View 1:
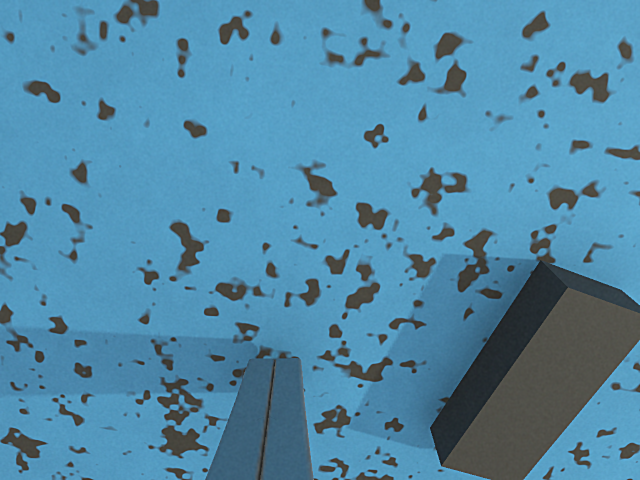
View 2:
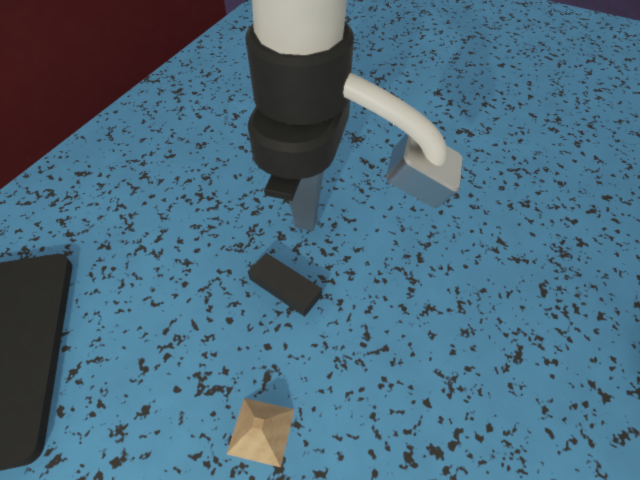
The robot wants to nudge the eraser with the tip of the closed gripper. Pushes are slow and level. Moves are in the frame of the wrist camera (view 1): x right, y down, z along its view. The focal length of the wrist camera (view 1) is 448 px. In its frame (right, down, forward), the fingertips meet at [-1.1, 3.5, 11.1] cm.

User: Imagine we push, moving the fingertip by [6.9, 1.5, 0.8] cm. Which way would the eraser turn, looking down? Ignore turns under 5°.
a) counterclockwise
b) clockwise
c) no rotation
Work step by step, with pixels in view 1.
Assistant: The push goes from [276, 381] to [538, 430].
In view 1, it goes mostly right.
The center of mass is at [528, 380].
The push's line passes below the center of mass.
Pushing right, below the center of mass, turns it counterclockwise.
Answer: a
